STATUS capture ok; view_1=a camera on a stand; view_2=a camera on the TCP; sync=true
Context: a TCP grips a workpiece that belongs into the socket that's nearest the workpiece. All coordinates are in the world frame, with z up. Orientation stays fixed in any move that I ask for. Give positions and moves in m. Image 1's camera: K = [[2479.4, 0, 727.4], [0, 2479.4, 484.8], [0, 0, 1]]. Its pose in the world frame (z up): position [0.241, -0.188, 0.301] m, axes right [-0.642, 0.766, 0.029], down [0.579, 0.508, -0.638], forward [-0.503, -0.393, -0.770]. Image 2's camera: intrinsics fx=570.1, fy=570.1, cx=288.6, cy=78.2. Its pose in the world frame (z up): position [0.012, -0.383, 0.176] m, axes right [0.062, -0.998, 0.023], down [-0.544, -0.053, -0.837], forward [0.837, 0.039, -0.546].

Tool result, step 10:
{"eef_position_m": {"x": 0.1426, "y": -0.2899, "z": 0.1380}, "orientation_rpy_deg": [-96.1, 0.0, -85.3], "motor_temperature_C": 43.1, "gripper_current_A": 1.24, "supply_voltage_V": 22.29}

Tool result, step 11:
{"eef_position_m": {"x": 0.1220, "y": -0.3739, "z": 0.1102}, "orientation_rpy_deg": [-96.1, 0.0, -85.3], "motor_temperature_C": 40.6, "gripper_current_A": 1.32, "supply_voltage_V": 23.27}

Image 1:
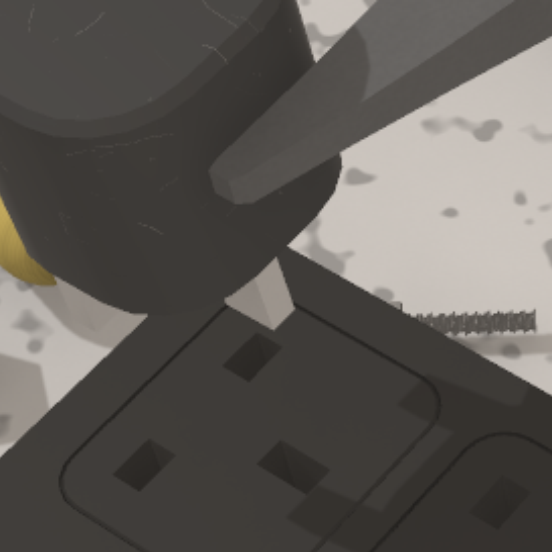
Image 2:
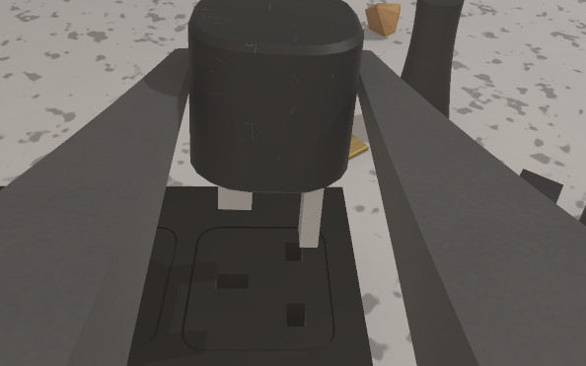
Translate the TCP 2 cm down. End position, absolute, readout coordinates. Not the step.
{"x": 0.1220, "y": -0.3739, "z": 0.0902}
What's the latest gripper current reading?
1.32 A
